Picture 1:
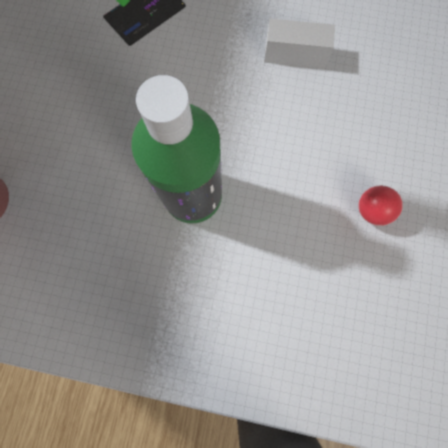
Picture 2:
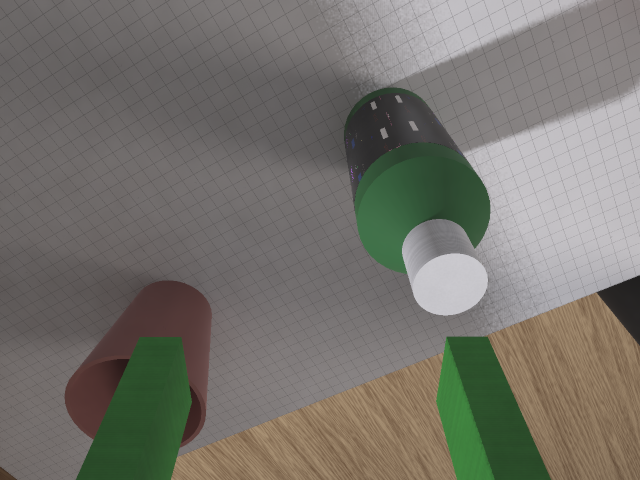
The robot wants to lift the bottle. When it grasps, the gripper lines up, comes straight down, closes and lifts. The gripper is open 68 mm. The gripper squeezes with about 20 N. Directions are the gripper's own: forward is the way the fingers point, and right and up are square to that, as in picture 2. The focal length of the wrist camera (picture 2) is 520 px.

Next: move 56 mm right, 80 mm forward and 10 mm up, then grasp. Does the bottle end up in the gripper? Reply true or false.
false

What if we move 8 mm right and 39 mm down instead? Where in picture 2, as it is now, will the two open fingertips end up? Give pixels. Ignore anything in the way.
[228, 464] and [450, 463]

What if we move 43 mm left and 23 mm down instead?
[46, 429] and [281, 428]

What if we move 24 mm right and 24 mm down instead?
[278, 429] and [511, 428]

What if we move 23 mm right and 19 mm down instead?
[276, 418] and [512, 417]

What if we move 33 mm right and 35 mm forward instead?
[311, 293] and [518, 293]

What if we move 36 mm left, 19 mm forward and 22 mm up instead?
[64, 261] and [308, 261]
